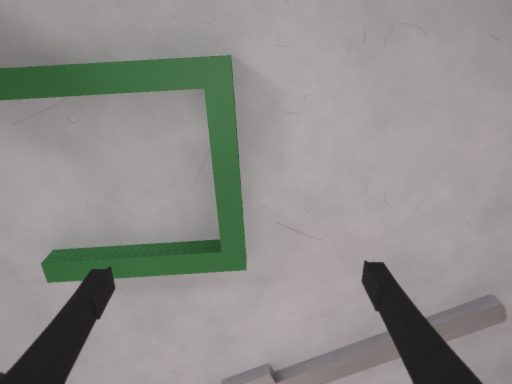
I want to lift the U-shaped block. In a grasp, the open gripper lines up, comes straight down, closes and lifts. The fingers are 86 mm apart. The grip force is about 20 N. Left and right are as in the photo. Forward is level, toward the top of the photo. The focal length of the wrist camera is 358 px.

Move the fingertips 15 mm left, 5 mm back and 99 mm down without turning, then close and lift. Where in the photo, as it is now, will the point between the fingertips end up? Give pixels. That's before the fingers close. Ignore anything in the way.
(215, 182)

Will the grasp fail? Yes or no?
No

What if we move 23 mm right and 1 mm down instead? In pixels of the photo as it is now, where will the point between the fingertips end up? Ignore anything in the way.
(304, 271)

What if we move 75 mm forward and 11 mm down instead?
(234, 38)
